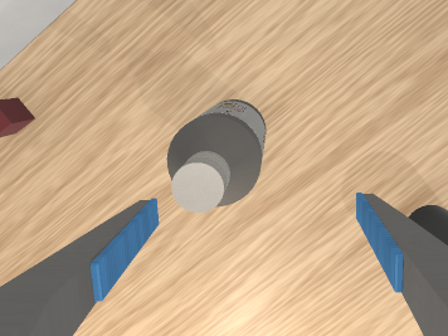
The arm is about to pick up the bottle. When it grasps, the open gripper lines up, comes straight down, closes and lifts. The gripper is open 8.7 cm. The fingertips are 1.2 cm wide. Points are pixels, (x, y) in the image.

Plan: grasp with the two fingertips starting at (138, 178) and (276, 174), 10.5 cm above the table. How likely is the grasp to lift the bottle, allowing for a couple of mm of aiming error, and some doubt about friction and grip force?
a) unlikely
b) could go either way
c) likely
c
